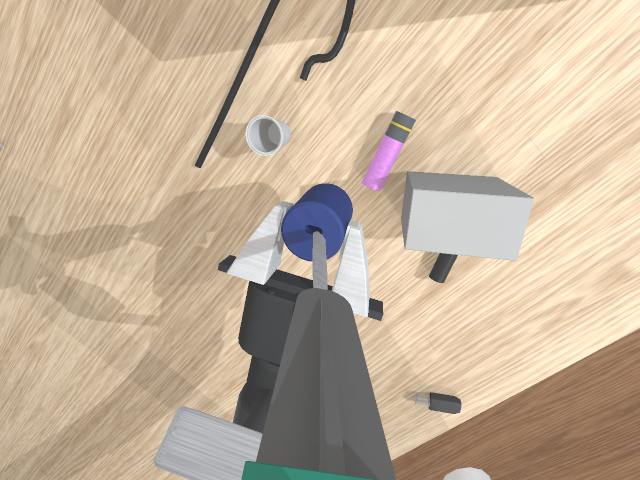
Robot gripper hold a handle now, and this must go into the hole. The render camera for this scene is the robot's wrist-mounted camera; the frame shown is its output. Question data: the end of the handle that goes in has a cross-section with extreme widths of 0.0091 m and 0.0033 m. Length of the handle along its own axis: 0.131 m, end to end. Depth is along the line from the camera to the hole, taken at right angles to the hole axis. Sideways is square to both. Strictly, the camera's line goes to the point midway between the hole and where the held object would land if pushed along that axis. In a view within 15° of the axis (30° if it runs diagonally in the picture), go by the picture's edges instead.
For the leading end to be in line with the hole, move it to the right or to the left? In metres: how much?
0.0042 m left
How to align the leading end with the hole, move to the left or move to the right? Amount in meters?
0.0042 m left
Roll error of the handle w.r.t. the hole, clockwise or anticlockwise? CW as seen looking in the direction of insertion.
clockwise
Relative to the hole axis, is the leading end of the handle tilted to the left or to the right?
left
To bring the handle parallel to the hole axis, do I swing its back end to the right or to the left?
left
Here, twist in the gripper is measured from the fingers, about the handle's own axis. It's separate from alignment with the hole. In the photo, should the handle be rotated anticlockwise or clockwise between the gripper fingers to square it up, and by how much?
It should be rotated 30° anticlockwise between the fingers.
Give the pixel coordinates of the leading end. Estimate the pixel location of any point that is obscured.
(319, 234)
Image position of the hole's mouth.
(313, 230)
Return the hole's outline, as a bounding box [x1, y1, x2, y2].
[304, 224, 322, 235]
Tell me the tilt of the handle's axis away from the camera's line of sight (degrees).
26
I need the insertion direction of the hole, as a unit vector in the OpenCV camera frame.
[0.20, -0.37, 0.91]
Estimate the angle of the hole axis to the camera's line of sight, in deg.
24
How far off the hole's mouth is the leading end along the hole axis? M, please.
0.0041 m
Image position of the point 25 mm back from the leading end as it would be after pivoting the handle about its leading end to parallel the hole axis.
(310, 250)
